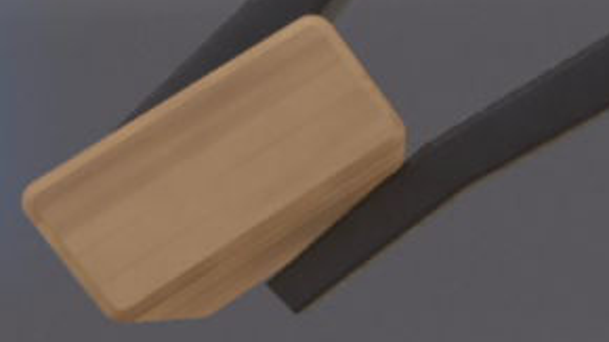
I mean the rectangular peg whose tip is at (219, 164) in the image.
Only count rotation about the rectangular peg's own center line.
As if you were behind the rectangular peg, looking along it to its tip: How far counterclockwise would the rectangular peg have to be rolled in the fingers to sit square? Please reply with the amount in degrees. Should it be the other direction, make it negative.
-8
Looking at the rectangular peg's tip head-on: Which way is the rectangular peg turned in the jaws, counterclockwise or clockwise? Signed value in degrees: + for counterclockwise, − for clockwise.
-8
